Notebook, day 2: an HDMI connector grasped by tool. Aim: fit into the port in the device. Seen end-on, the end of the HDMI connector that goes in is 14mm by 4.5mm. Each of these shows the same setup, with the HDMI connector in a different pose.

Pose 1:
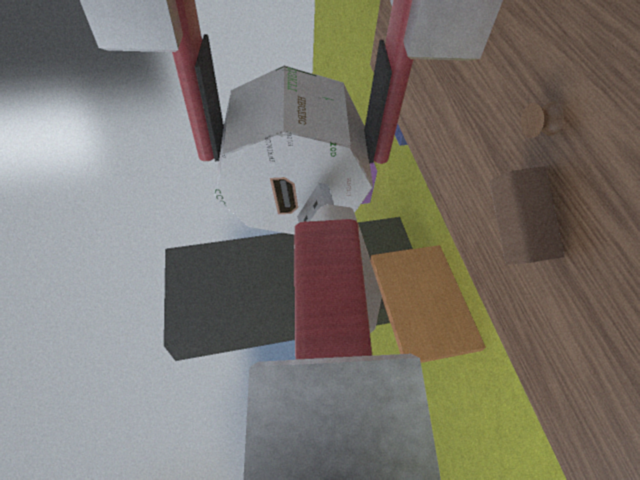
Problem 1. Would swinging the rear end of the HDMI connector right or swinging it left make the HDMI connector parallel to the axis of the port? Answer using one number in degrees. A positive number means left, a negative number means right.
+10
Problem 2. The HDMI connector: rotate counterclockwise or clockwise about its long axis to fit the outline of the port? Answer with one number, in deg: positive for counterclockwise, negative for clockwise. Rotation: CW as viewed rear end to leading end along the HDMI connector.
+29
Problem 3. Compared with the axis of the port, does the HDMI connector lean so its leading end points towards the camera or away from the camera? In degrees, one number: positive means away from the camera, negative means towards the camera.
0
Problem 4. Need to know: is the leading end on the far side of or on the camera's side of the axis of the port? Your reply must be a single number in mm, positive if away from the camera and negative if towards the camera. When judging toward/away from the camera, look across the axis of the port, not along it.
0
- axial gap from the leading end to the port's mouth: 1 mm

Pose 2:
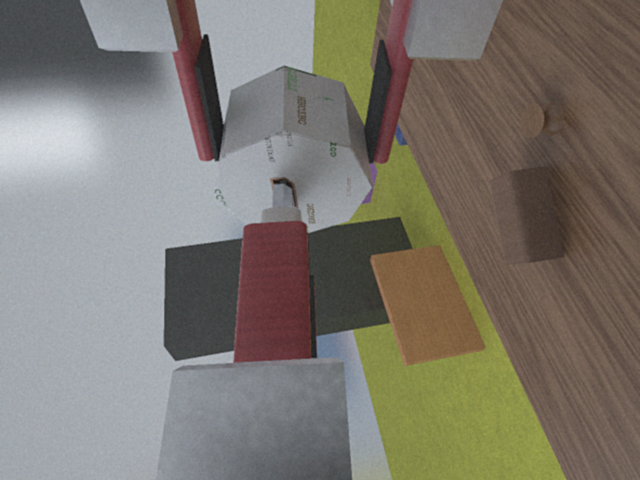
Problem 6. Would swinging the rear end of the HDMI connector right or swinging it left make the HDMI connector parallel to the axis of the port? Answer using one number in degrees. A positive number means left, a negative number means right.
0
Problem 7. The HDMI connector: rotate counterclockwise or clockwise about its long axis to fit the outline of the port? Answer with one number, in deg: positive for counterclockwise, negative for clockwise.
0
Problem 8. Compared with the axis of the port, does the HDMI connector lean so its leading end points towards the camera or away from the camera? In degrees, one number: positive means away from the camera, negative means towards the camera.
0
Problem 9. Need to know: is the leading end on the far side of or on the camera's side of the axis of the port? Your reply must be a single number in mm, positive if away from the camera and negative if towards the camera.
0
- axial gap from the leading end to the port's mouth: 1 mm

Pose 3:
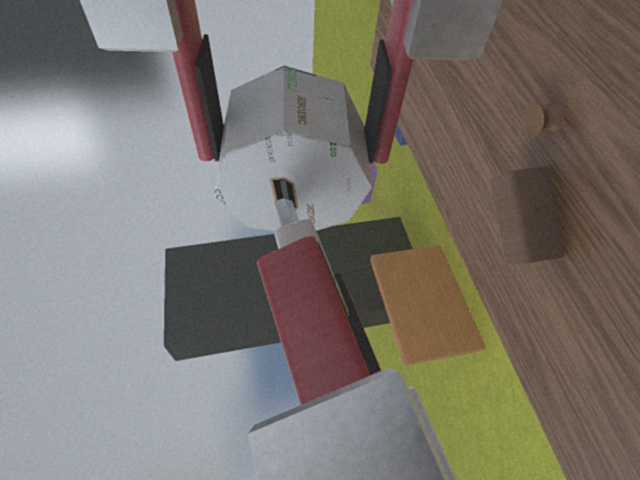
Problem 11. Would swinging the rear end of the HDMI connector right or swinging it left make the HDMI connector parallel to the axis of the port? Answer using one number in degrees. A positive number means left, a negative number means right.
+17
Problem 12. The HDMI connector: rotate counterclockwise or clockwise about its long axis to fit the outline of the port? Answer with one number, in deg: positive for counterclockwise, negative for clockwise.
0
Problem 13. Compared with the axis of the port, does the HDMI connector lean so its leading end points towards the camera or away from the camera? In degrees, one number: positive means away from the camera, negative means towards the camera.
-2
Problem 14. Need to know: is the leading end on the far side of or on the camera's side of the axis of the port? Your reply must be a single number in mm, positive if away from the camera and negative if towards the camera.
+2
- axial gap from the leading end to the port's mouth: 4 mm

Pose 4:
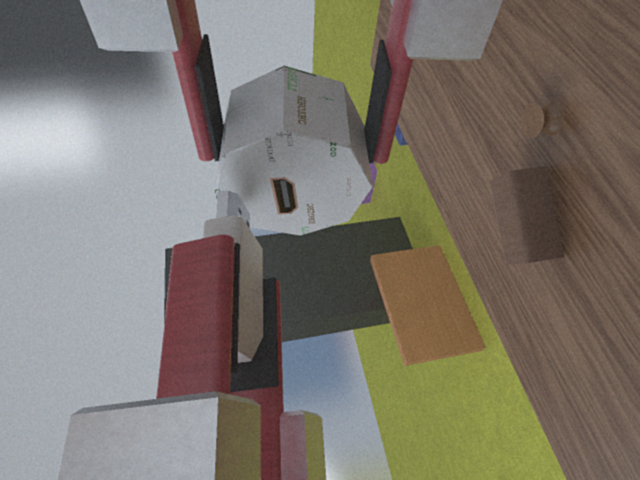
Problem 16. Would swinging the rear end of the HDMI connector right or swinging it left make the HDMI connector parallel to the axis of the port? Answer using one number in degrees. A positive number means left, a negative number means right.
+3
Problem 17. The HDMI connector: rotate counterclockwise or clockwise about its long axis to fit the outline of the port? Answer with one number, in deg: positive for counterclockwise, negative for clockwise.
-7
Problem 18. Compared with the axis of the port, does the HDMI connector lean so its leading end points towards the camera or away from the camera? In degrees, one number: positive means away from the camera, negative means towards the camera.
-4
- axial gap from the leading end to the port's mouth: 3 mm

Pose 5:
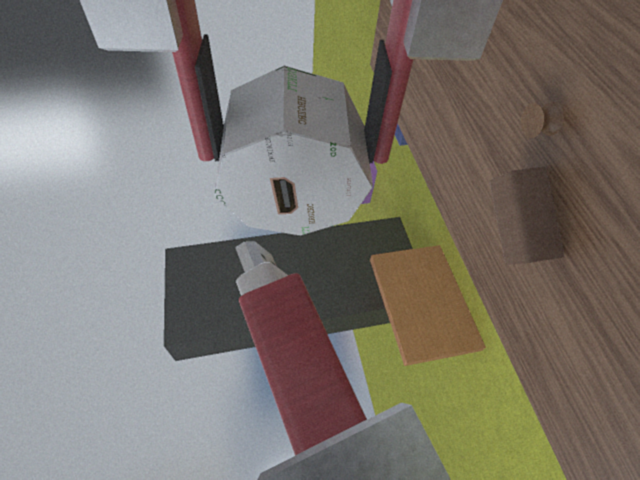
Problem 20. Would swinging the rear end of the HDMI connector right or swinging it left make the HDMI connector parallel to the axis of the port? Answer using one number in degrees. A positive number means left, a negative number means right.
+21
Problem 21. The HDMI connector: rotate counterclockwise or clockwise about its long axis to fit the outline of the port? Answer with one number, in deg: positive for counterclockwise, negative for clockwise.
-18
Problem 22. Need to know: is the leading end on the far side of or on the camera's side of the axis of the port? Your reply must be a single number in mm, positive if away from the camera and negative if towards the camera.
+6
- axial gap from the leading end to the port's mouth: 14 mm

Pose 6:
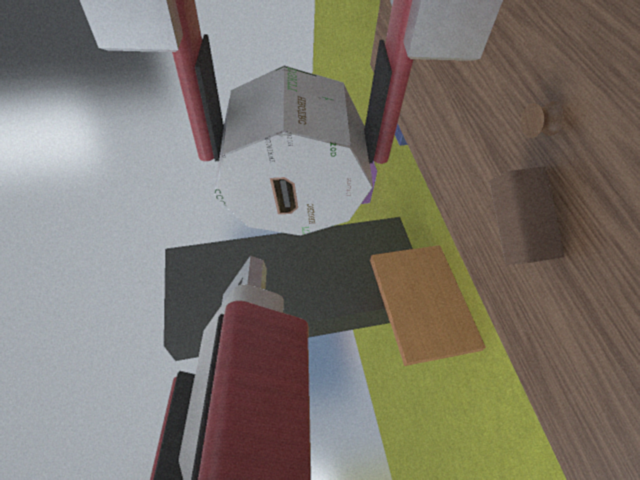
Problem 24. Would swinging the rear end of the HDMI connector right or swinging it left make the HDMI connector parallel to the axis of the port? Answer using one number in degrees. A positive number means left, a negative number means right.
-2
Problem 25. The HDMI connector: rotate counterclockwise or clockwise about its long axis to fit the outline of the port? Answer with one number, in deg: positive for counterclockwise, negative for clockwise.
+34
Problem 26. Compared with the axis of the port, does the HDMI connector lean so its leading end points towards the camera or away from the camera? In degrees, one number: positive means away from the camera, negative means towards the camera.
+13
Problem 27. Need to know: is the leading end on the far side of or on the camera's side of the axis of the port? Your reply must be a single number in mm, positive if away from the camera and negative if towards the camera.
-9
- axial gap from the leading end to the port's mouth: 29 mm

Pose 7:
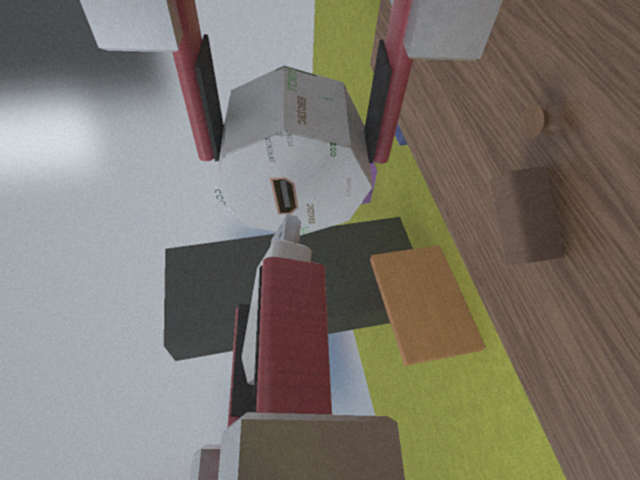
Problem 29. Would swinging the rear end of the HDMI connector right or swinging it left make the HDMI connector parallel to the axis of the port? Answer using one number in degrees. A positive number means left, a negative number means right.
-7
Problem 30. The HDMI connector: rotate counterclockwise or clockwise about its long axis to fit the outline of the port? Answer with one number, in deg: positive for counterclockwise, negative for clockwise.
+24
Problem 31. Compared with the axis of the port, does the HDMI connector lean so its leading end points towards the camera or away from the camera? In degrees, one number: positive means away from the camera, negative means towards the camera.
-2
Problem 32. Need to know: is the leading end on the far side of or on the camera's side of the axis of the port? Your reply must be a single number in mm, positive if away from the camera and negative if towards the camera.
+3
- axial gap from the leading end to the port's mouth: 8 mm

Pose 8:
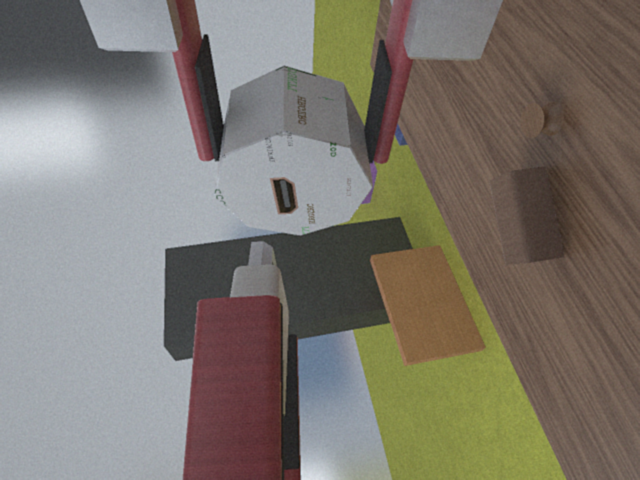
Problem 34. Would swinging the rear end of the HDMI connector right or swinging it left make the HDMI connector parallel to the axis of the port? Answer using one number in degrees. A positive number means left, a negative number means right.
-2
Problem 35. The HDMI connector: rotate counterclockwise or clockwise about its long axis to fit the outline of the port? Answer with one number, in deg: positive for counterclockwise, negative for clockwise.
0
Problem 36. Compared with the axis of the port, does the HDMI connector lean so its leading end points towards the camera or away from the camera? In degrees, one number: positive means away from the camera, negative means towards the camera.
+12
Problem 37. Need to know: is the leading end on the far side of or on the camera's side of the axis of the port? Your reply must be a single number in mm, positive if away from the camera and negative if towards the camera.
-1
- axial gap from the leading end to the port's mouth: 21 mm
